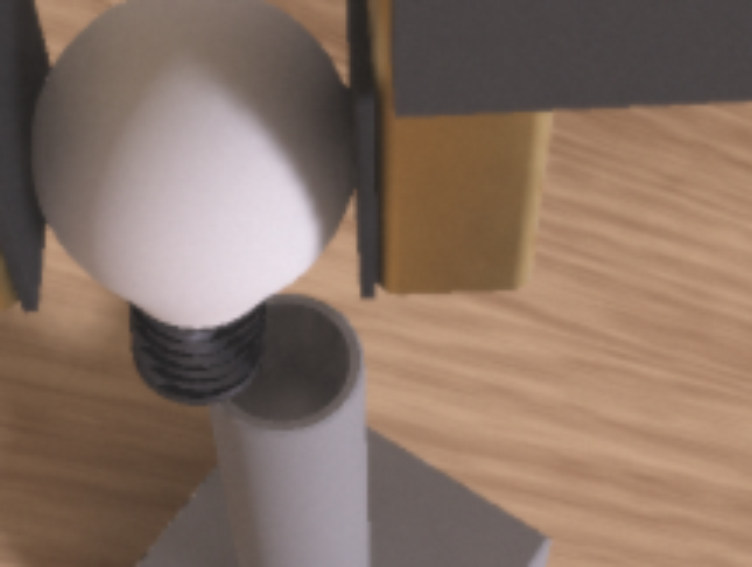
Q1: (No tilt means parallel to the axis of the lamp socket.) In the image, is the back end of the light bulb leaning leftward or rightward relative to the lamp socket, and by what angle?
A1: Rightward, 5°

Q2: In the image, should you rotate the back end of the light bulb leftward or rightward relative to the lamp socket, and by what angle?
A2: Leftward, 5°

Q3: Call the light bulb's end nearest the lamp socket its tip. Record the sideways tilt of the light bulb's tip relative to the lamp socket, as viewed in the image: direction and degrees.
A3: Left, 5°

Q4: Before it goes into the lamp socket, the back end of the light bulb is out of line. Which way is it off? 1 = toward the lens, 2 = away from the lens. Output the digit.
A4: 2

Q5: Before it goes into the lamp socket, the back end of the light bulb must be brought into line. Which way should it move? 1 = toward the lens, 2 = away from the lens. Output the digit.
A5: 1

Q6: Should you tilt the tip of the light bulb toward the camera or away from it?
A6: away

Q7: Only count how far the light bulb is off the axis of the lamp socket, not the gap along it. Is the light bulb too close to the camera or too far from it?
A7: Too close

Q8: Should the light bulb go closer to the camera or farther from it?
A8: Farther

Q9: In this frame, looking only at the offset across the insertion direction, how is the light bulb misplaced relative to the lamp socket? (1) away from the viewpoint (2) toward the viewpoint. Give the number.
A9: 2

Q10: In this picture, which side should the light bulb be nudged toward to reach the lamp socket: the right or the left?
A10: It should be nudged toward the right.

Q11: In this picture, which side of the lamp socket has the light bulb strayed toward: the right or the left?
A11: It has strayed toward the left.

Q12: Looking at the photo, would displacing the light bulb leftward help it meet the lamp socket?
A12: No
